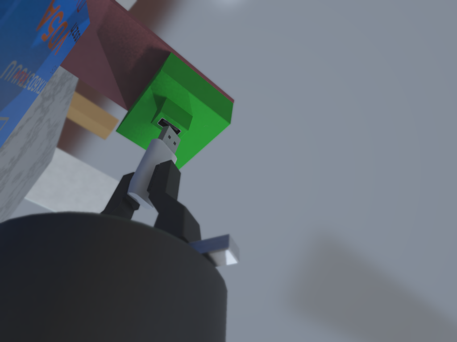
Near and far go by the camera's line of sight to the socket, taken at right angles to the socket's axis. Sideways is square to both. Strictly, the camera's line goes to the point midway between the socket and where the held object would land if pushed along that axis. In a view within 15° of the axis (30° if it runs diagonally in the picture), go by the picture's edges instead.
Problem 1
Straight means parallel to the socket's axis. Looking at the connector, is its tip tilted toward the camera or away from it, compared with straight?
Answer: toward
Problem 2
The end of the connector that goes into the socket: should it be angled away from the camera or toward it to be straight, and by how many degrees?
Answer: Away from the camera, 13°
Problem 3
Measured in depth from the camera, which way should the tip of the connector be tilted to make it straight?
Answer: Away from the camera
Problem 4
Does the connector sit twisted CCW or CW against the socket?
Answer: It sits twisted 26° CW.
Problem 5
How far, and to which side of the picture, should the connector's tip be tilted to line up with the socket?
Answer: 3° to the left
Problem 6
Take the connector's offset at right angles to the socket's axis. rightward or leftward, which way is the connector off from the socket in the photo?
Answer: rightward
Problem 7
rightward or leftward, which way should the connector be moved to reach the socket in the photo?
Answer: leftward
